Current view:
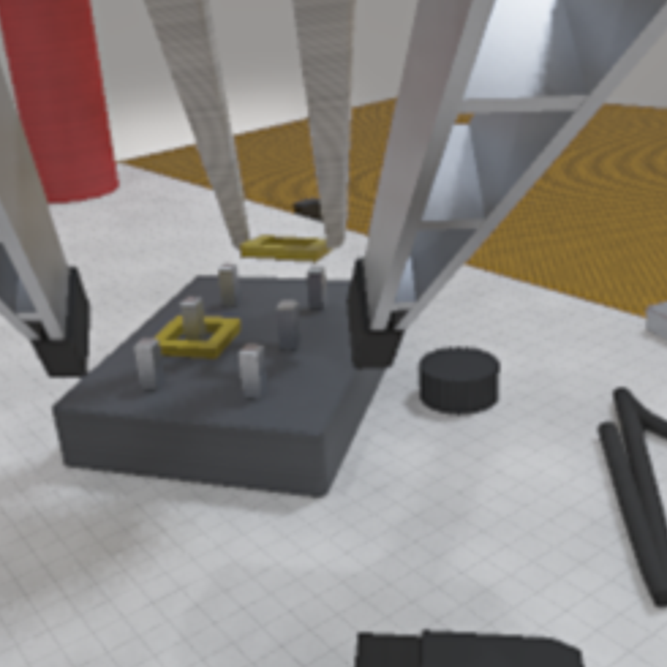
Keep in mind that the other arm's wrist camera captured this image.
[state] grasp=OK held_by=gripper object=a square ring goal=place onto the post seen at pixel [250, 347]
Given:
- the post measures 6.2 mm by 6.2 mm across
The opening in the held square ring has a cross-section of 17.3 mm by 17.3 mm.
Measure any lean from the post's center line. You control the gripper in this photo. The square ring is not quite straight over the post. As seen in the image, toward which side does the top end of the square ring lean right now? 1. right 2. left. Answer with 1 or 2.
1

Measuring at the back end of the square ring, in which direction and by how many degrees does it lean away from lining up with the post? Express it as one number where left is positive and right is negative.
-7°

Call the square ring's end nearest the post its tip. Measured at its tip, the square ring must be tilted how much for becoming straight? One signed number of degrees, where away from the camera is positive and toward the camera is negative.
+8°

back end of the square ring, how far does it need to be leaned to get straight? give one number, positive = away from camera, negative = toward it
-8°

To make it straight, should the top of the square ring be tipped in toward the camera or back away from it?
It should be tipped 8 degrees in toward the camera.

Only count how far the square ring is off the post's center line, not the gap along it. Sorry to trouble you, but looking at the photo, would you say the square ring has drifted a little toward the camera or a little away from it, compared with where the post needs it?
away

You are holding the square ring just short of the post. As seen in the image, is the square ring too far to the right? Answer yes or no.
Yes

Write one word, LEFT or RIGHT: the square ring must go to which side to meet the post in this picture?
LEFT
